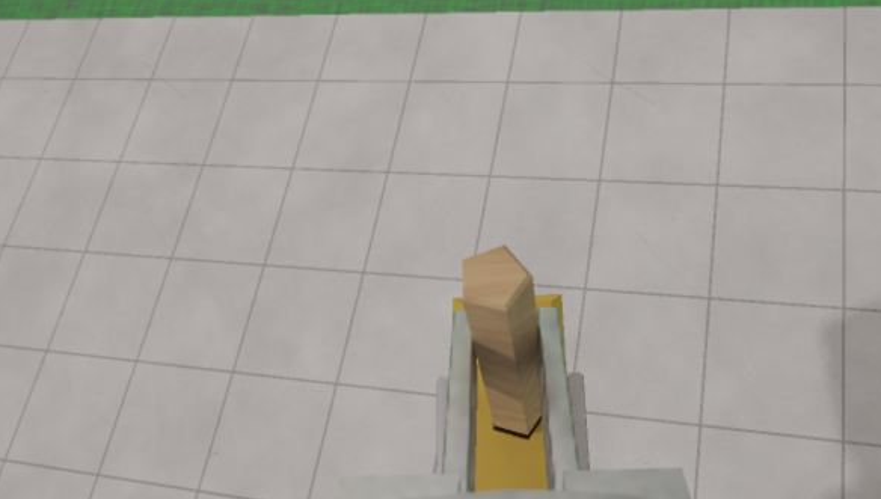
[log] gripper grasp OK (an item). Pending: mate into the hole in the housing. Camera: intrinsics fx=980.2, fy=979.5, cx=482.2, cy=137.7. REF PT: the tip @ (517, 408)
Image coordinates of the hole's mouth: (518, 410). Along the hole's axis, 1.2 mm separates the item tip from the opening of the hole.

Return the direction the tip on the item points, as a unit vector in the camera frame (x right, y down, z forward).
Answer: [0.09, 0.56, 0.82]

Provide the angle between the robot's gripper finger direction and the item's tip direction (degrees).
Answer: 53°

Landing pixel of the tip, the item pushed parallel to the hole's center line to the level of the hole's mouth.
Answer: (517, 410)

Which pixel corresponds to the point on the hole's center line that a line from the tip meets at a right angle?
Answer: (517, 408)

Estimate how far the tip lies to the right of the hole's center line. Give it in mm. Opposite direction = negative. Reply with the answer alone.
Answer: 0.0

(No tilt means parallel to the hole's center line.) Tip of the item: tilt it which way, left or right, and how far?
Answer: 2° to the left

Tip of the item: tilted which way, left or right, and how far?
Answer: 2° to the right

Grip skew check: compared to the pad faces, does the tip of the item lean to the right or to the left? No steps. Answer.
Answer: Right

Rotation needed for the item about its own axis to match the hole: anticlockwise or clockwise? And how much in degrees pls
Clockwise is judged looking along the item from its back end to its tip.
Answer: 0°

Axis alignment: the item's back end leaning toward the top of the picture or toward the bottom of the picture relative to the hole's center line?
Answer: Up

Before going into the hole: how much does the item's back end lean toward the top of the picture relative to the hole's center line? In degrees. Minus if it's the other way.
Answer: 5
